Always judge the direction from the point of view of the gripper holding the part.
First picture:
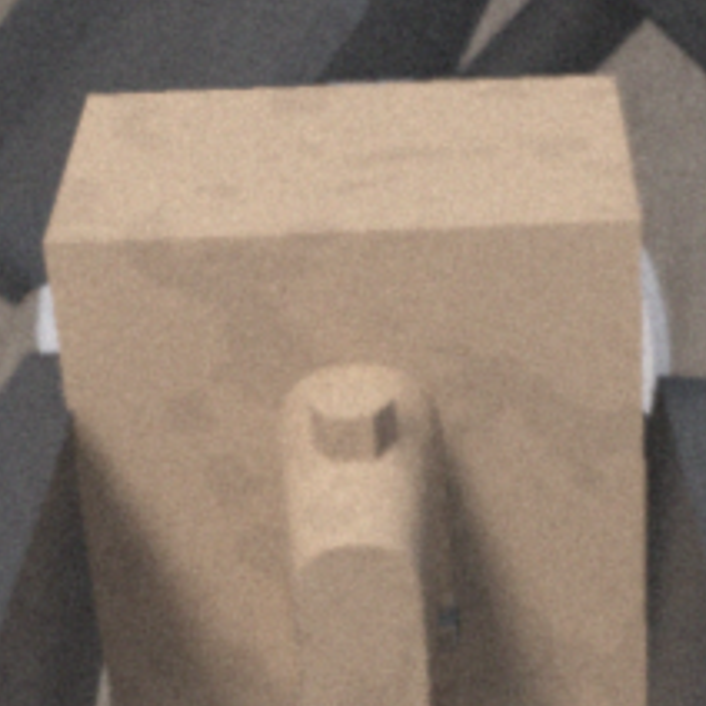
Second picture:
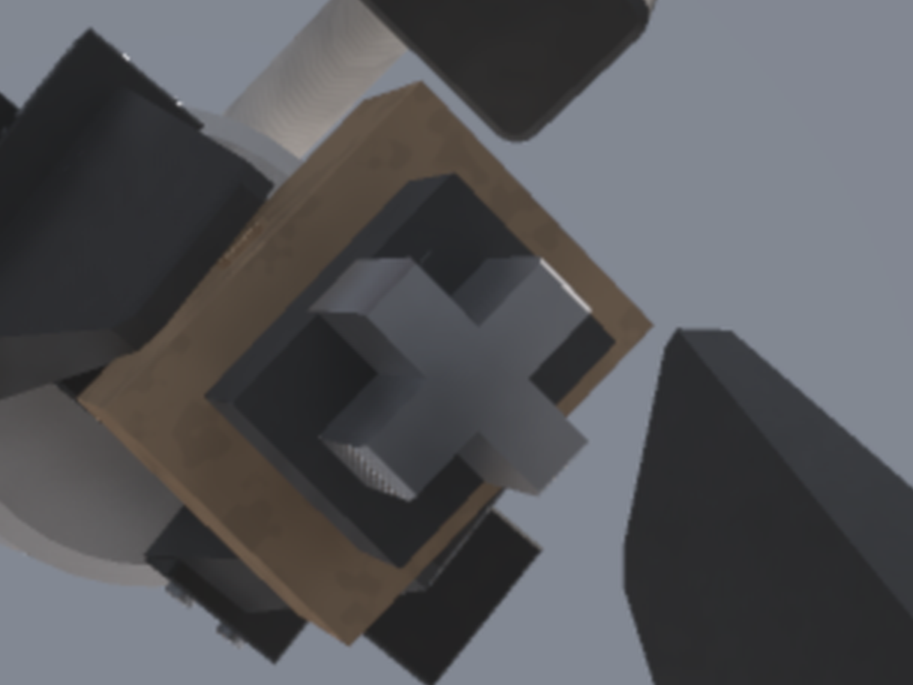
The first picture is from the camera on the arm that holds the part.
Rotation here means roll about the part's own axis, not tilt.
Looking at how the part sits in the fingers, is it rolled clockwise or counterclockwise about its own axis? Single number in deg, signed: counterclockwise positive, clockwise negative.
5
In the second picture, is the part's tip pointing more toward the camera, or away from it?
Toward
